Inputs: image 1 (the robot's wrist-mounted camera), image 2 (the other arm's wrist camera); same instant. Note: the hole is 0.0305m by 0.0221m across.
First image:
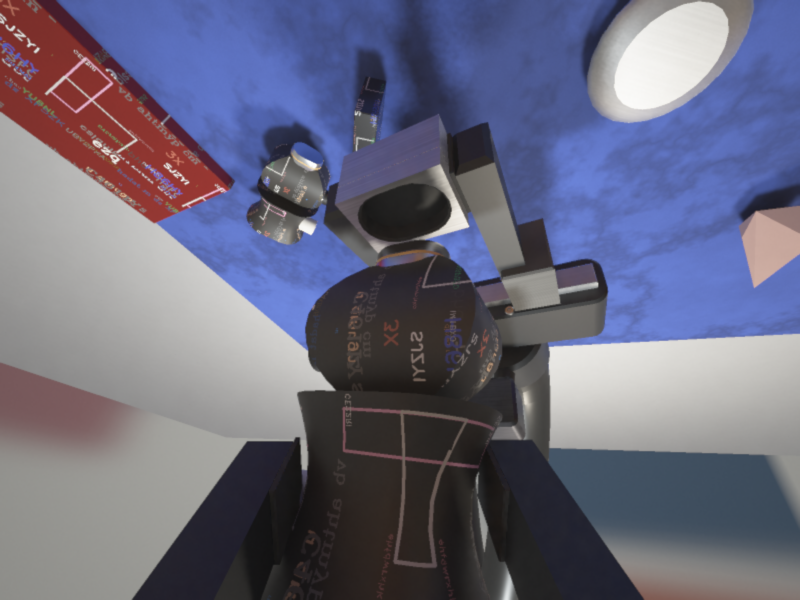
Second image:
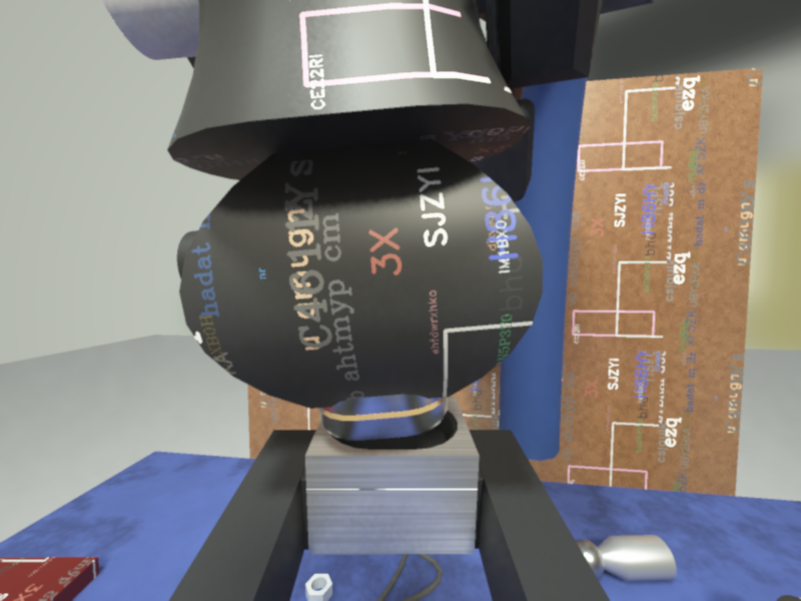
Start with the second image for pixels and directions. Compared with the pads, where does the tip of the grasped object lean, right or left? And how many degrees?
7° right
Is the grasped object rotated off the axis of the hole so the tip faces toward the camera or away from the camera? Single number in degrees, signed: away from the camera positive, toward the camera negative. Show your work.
If it were straight, the grasped object would be seen about 62° from end-on
It's seen about 60° from end-on
Its tail end leans 62 - 60 = 2° toward the camera, so its tip points away from the camera
So: 2
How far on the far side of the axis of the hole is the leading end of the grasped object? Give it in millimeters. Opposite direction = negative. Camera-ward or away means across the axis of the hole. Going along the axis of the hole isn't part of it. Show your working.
The second image: tip at (384, 413), hole at (393, 421)
The first image: tip at (413, 256), hole at (403, 215)
Let g be the gap along the axis, d the offset away from the second image's camera, and s the offset to the right in the second image
s ≈ -1.9 mm
In the second image it looks 1.5 mm out along the axis: 0.87 g + 0.49 d + 0.01 s = 1.5
In the first image it looks 13.7 mm out along the axis: 0.72 g - 0.61 d - 0.33 s = 13.7
Solving: g = 8.3 mm, d = -11.6 mm
So: -11.6
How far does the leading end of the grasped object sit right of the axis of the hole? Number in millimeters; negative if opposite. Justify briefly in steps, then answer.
Tip at (384, 413), hole at (393, 421)
Gap along the axis ≈ 8.2 mm
Pushed straight in, it lands at (384, 449)
Its miss has a component of 8.0 px left
Scale that way ≈ 4.26 px/mm
Offset = 8.0 / 4.26 = 1.9 mm
So: -1.9
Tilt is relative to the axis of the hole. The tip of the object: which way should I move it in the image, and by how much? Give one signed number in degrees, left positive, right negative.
6°
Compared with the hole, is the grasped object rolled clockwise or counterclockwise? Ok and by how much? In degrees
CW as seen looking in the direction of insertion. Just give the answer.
0°
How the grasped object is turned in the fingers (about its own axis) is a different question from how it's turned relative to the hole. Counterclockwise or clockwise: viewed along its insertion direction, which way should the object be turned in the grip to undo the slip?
It should be turned clockwise in the grip.
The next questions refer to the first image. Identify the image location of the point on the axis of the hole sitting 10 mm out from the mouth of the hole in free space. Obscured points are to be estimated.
(402, 239)
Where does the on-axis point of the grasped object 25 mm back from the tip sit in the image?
(406, 321)
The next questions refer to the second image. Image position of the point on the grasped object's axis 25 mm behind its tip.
(372, 299)
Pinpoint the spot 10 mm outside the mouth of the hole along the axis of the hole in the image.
(393, 383)
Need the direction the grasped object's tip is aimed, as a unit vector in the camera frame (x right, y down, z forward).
[0.09, 0.98, 0.19]
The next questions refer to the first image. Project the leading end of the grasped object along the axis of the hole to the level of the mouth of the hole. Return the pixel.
(414, 238)
